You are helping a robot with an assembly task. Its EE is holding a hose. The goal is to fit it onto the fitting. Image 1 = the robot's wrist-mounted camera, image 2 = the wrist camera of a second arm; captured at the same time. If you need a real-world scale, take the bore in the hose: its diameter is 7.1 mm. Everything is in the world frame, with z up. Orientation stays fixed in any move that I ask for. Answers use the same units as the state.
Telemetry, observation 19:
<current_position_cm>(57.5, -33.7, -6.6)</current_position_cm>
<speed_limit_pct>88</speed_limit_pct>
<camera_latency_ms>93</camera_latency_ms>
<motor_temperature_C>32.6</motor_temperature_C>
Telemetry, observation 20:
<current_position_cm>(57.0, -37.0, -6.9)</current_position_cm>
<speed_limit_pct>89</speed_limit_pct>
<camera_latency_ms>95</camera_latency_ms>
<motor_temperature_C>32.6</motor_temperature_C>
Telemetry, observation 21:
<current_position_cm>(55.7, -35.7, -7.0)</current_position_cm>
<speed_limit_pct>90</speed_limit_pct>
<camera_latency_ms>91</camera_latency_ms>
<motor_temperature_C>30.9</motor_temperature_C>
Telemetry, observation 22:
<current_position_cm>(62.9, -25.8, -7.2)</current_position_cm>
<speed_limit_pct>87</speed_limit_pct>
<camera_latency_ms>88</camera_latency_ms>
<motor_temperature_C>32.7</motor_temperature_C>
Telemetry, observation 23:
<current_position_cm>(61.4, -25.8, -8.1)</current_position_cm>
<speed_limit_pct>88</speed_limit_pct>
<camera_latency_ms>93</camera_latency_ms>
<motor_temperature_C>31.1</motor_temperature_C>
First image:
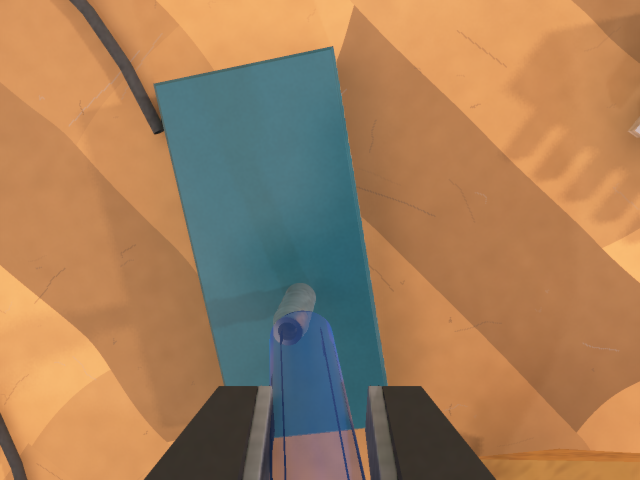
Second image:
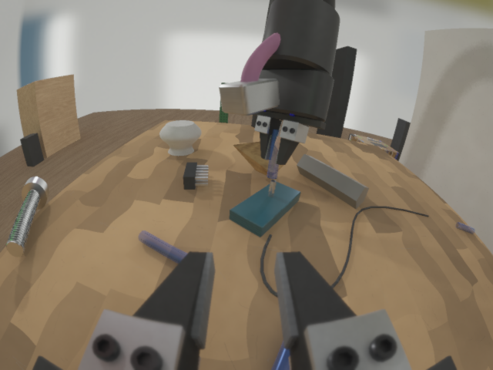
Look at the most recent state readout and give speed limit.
88%

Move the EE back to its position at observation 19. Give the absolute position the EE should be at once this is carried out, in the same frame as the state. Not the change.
(57.5, -33.7, -6.6)

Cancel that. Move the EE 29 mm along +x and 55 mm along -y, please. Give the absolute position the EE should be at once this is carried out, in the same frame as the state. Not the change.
(64.3, -31.3, -8.1)
